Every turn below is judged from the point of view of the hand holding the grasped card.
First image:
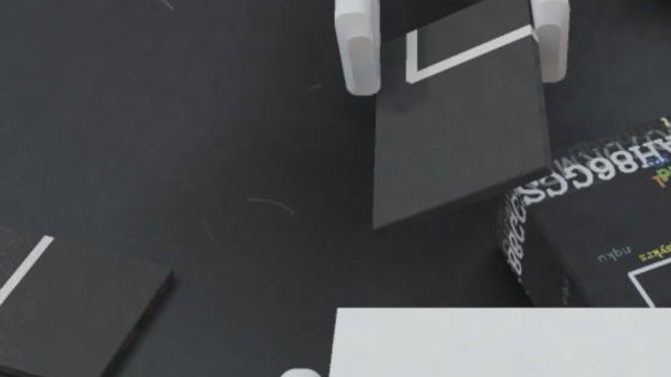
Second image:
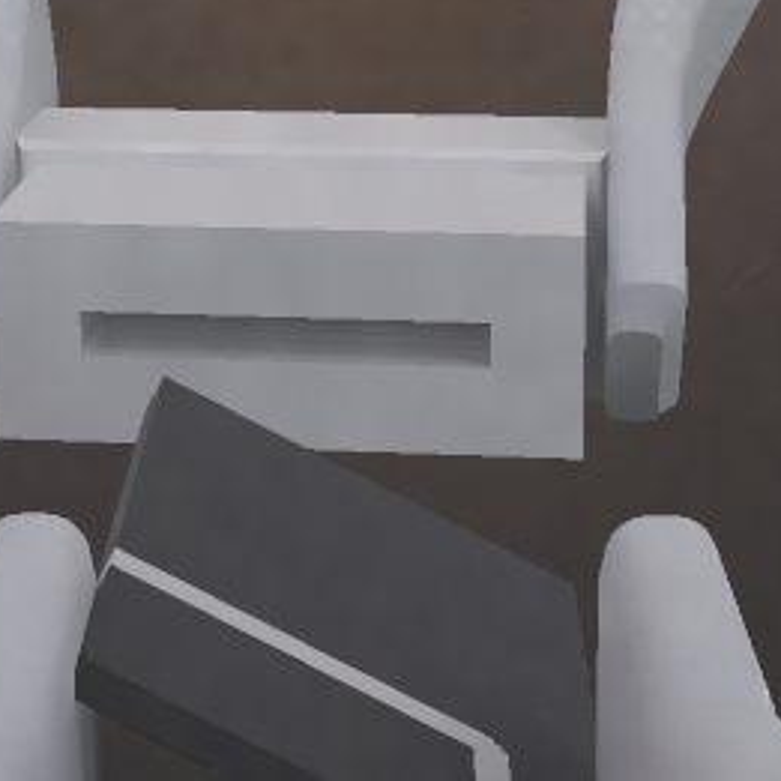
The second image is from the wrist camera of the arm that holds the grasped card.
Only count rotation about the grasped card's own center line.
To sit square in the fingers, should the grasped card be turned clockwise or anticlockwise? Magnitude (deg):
28° anticlockwise
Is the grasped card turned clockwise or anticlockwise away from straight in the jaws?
Clockwise
